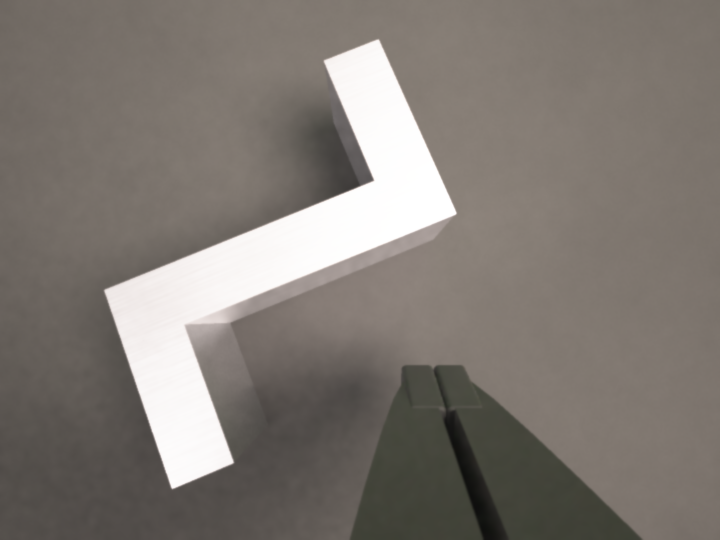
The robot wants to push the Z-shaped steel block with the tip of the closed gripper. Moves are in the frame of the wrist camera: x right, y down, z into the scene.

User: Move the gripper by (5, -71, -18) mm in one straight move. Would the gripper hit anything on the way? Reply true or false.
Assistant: false

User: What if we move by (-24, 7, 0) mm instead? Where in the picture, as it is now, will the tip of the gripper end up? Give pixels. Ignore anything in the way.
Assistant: (335, 424)

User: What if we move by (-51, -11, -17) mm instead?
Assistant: (199, 371)
